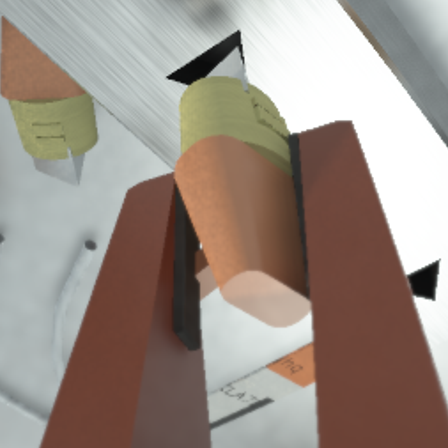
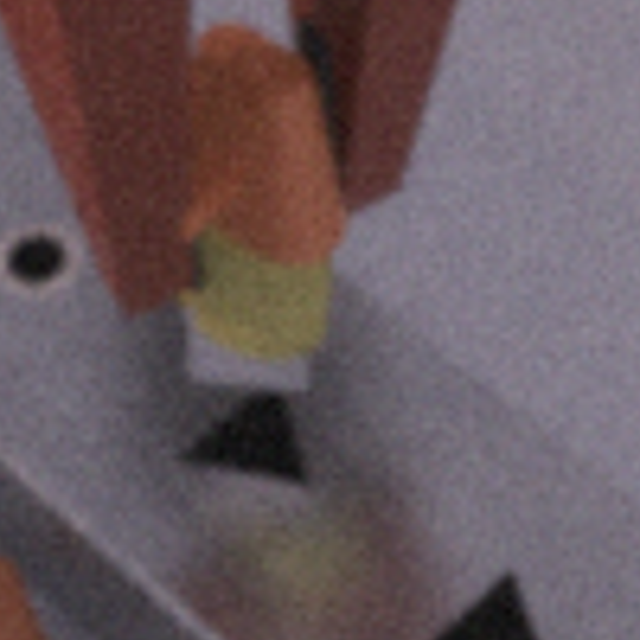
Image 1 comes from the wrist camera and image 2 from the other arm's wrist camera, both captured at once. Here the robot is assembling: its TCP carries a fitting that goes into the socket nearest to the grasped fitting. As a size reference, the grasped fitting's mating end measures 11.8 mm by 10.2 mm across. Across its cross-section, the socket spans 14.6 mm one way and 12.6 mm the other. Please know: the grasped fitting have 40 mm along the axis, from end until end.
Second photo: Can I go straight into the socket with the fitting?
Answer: Not yet. Tilt the fitting's tail end 5 degrees to the left and 5 degrees toward the viewer, pivoting on its tip. Roll it 8 degrees clockwise, as seen from its tail end. Move the fitting 0.9 mm to the left and 3.7 mm toward the viewer. Then slide it straight in.
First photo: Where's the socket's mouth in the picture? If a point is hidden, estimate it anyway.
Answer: (218, 71)
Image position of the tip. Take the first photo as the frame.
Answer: (225, 86)
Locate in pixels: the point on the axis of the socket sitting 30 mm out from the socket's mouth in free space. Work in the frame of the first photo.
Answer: (220, 214)
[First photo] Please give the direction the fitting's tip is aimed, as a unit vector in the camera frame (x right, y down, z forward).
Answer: [-0.07, -0.57, 0.82]
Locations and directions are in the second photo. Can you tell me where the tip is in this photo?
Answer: (252, 361)
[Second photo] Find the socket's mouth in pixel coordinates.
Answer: (254, 440)
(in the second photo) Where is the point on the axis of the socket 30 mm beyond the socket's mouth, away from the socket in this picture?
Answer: (228, 263)
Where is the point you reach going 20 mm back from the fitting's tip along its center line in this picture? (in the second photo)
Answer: (253, 222)
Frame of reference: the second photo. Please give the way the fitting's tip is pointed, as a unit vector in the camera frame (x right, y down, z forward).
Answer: [-0.08, 0.53, 0.84]
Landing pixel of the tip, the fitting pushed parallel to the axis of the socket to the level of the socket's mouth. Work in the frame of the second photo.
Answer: (259, 409)
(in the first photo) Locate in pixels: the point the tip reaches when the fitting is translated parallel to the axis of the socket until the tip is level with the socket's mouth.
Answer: (224, 51)
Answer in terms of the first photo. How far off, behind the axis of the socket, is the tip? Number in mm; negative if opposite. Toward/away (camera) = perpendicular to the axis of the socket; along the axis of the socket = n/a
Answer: -3.7
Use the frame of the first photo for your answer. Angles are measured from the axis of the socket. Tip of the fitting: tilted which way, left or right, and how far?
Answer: 5° to the left
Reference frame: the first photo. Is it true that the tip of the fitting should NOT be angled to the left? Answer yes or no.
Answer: yes
